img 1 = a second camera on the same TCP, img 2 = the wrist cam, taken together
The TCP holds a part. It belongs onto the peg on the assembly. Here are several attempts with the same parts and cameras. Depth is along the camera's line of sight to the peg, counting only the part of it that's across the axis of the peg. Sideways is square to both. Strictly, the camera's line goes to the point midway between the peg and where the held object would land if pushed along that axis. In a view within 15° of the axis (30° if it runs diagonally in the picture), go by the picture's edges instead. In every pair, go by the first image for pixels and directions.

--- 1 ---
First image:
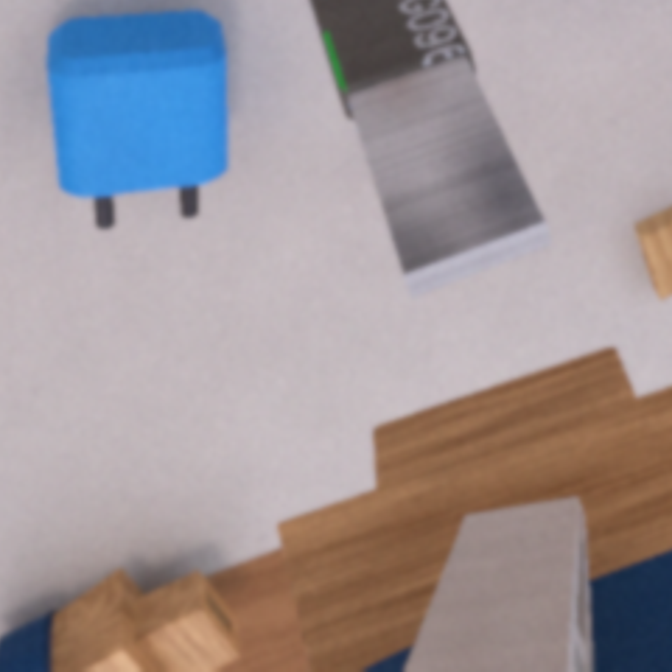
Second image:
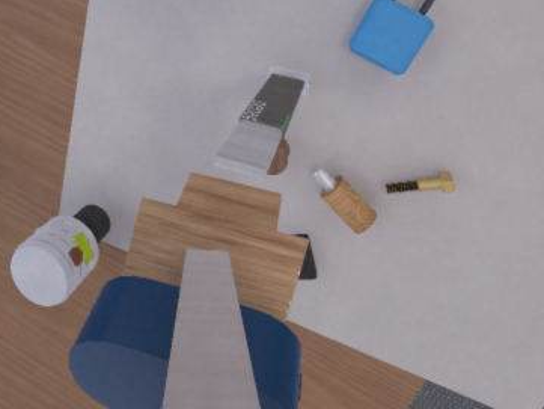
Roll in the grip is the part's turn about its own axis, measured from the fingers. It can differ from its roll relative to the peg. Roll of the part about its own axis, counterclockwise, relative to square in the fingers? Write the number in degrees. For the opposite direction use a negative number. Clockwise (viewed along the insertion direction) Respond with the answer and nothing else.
-1
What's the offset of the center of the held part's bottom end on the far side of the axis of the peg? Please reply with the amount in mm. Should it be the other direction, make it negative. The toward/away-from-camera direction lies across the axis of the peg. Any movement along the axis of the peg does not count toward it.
2.8
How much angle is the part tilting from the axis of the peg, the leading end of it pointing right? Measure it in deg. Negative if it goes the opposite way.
4
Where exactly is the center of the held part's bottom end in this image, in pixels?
(509, 432)

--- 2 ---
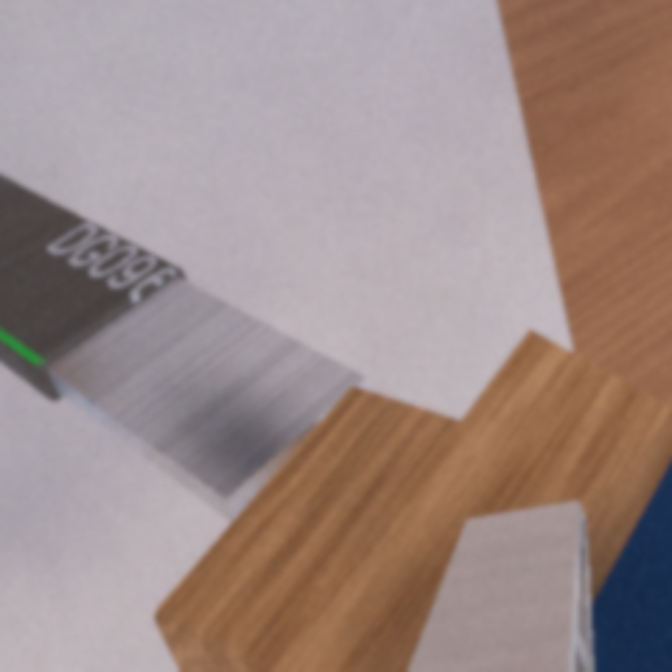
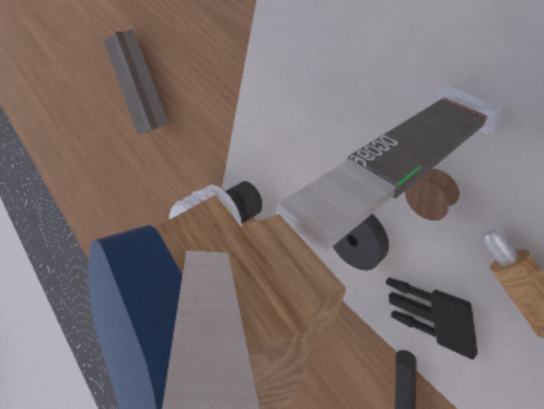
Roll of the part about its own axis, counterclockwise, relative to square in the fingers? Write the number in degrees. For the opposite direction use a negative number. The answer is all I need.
0
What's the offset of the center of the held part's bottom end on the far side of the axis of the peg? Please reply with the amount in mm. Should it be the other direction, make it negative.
-5.0
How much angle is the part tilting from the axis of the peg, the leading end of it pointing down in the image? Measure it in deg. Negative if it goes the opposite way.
9
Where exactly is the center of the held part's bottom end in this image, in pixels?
(279, 533)

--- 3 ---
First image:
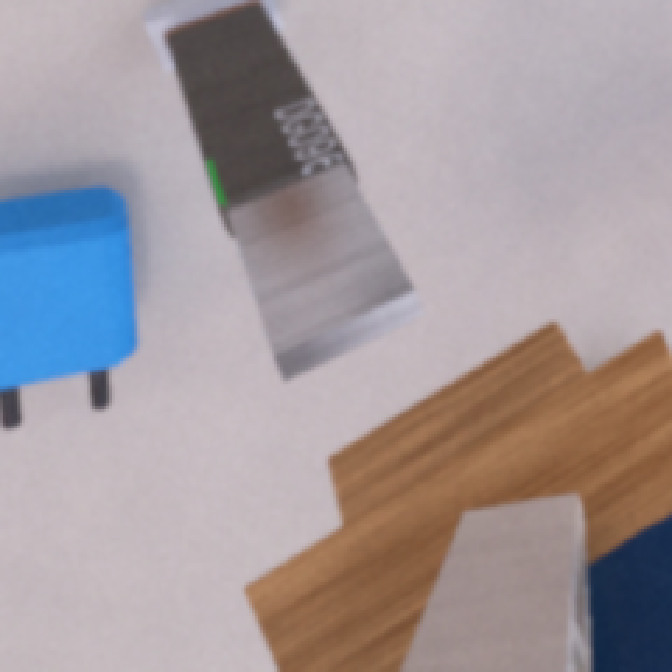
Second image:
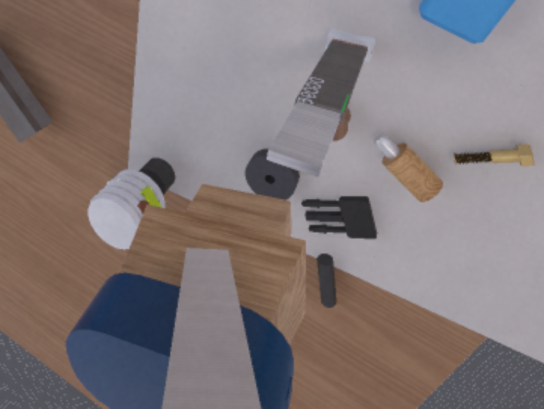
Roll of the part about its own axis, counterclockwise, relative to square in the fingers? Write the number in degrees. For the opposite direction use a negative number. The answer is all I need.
9
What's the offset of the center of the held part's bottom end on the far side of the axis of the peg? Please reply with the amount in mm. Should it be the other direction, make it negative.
-0.8
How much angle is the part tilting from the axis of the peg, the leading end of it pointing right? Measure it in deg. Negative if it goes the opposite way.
4
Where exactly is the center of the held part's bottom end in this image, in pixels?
(467, 428)
